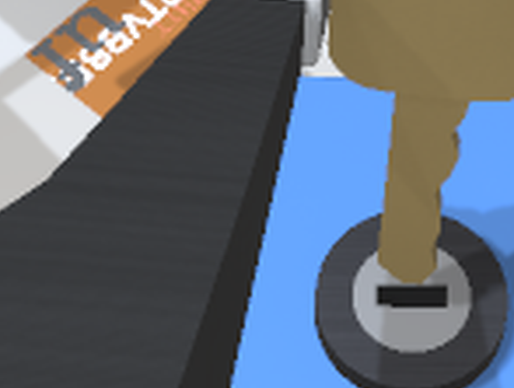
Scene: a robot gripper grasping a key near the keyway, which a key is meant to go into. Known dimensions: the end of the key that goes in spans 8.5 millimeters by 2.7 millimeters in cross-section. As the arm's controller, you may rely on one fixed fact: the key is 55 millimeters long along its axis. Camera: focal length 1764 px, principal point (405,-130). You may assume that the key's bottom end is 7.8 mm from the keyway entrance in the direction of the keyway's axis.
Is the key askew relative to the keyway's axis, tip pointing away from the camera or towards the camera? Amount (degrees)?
towards, 13 degrees

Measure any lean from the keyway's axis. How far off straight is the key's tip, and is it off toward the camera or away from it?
13°, toward the camera

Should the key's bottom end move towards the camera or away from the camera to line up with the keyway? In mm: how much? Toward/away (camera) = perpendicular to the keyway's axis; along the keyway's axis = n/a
away, 1.0 mm

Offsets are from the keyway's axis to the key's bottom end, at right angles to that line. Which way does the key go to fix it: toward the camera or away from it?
Away from the camera, 1.0 mm.

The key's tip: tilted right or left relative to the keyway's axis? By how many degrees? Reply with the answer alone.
left, 1 degree

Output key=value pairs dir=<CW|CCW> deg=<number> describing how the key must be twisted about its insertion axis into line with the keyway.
dir=CCW deg=5

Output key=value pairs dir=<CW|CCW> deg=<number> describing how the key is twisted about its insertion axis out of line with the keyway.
dir=CW deg=5

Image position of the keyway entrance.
(411,296)

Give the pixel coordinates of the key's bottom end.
(411,274)

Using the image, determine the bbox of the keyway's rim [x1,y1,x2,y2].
[376, 284, 447, 307]

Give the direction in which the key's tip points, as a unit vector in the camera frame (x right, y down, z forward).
[-0.08, 0.79, 0.61]

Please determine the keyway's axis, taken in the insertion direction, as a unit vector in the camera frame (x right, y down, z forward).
[-0.04, 0.63, 0.78]

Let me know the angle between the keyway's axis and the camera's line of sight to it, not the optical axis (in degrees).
26 degrees

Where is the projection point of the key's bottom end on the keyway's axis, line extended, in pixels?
(414,266)

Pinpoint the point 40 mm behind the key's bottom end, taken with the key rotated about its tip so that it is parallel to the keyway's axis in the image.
(429,94)

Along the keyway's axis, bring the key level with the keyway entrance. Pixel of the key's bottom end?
(408,303)
